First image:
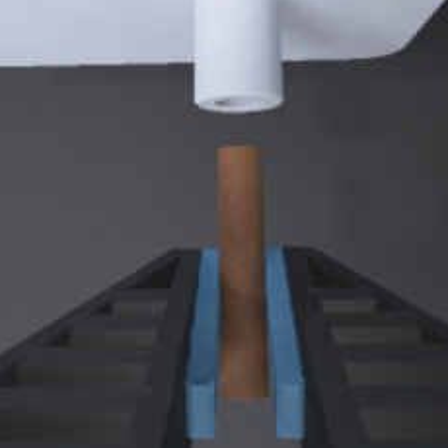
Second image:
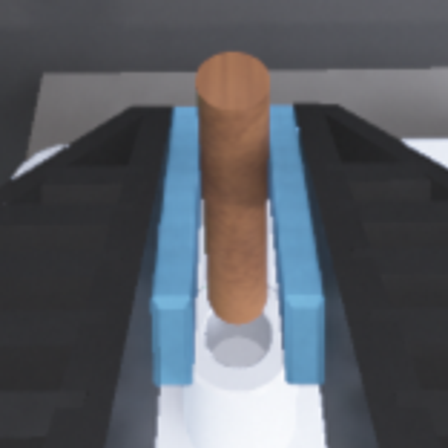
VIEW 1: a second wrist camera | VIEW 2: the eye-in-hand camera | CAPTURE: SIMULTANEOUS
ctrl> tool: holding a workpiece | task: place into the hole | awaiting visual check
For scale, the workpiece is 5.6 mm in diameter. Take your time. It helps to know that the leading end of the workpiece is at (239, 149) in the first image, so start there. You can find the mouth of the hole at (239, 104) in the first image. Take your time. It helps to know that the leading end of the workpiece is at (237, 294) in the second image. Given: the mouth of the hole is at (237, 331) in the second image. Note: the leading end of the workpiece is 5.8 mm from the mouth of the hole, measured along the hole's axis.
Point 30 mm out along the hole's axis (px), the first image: (244, 355)
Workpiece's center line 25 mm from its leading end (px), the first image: (244, 363)
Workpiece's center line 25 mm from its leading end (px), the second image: (233, 109)
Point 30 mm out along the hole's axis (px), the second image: (233, 120)
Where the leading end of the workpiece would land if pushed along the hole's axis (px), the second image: (238, 328)
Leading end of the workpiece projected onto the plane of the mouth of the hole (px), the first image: (238, 104)
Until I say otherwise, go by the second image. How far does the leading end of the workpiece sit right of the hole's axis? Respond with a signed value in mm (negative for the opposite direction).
0.0
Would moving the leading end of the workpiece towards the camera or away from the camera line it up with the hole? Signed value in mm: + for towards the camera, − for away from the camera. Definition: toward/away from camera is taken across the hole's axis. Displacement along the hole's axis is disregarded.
0.3
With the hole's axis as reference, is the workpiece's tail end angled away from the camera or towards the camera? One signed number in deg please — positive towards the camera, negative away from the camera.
0
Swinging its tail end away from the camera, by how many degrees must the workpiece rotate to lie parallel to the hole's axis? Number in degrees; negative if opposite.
0
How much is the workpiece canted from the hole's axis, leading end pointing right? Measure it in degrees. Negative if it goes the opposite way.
0
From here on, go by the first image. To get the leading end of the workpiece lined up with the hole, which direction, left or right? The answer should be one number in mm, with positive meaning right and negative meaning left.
0.0
